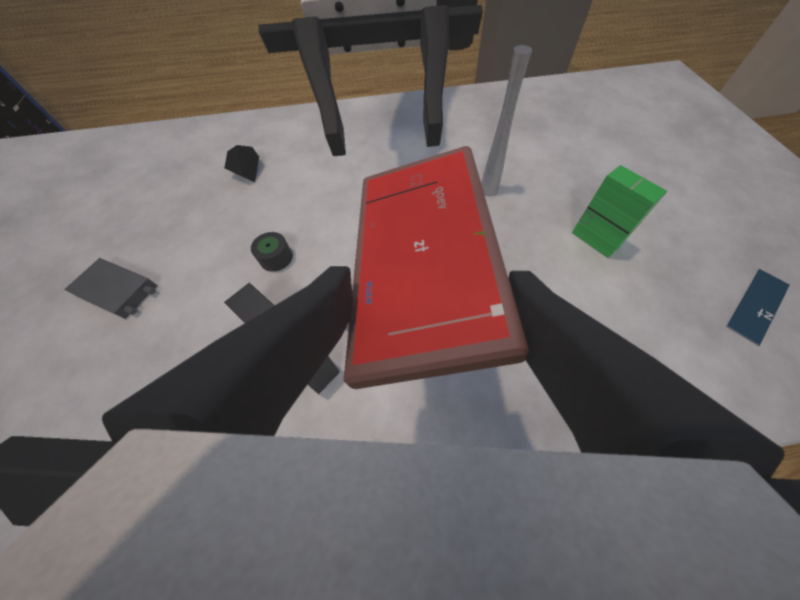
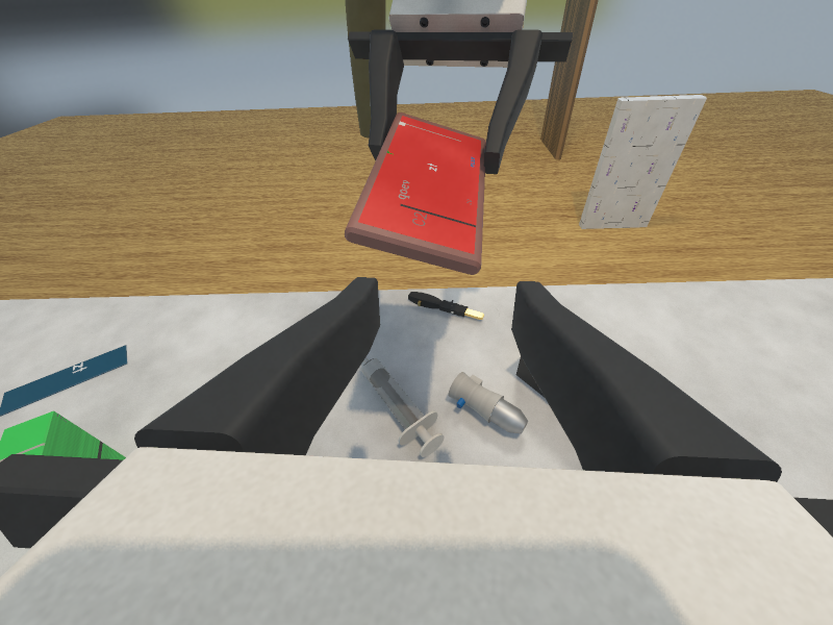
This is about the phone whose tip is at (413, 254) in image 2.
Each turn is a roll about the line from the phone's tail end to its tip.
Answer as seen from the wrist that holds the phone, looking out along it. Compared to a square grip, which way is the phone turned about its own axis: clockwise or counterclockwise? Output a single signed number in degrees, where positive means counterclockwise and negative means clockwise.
17
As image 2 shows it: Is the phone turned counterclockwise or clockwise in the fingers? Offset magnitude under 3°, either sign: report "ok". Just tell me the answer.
clockwise
